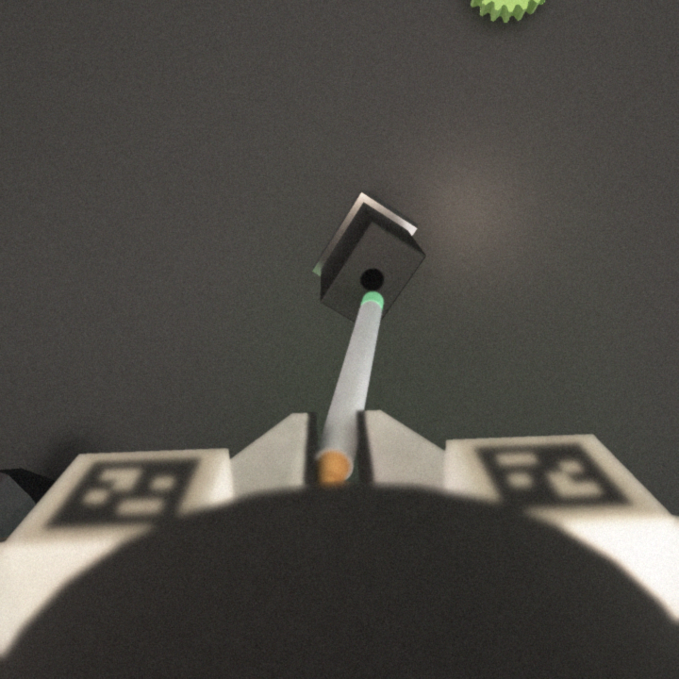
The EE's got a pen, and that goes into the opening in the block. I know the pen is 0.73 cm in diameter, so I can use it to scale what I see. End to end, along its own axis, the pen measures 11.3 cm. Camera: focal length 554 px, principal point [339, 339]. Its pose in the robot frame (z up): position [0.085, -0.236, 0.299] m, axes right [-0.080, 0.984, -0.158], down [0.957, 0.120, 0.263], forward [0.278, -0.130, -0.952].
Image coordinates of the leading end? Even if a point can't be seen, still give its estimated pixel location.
[373, 300]
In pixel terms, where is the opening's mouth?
[372, 280]
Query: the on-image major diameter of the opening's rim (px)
23 px
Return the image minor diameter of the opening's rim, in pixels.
22 px
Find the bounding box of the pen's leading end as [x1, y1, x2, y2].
[365, 293, 380, 308]
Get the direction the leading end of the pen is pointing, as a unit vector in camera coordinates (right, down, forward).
[0.13, -0.37, 0.92]
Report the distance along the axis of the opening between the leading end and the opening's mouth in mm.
1.6 mm
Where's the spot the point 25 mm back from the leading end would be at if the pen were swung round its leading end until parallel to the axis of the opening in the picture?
[379, 326]
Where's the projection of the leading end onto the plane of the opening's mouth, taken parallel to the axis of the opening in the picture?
[372, 299]
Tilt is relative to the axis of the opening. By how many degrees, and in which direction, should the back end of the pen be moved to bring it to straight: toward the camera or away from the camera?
2.5°, away from the camera
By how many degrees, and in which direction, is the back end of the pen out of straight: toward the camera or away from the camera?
2.5°, toward the camera
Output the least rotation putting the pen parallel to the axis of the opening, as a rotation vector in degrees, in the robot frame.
[-9, 0, 1]
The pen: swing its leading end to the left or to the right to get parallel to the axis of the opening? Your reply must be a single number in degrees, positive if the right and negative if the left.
-8.5
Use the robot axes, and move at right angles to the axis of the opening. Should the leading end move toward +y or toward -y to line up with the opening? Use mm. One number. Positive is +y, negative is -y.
-0.7
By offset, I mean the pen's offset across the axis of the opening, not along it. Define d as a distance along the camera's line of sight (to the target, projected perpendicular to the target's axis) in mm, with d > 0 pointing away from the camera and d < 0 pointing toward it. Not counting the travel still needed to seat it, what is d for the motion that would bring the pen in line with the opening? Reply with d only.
-6.7
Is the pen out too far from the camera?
Yes
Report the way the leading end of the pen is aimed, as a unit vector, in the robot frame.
[-0.11, -0.04, -0.99]
